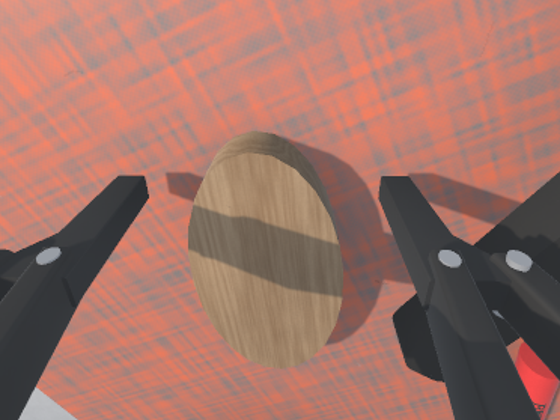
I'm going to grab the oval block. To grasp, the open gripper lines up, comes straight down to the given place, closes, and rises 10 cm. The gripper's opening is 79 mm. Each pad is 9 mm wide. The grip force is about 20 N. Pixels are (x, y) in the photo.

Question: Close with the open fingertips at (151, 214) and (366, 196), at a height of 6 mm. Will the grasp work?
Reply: Yes.
